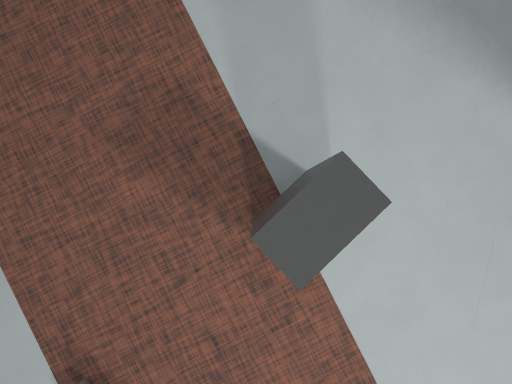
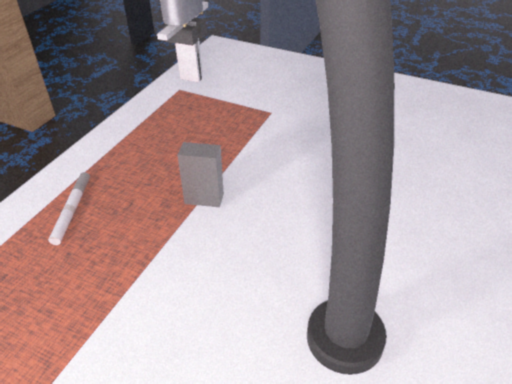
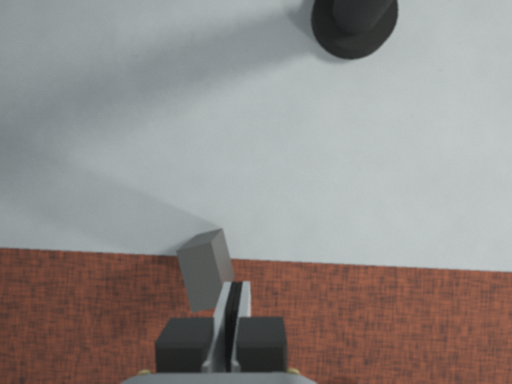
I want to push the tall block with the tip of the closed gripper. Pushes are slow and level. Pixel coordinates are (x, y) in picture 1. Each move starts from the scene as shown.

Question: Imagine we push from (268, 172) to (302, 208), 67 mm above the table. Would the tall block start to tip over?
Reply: Yes

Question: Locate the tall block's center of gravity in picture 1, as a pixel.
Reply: (304, 214)

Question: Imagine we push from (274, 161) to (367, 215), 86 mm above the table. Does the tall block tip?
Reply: Yes
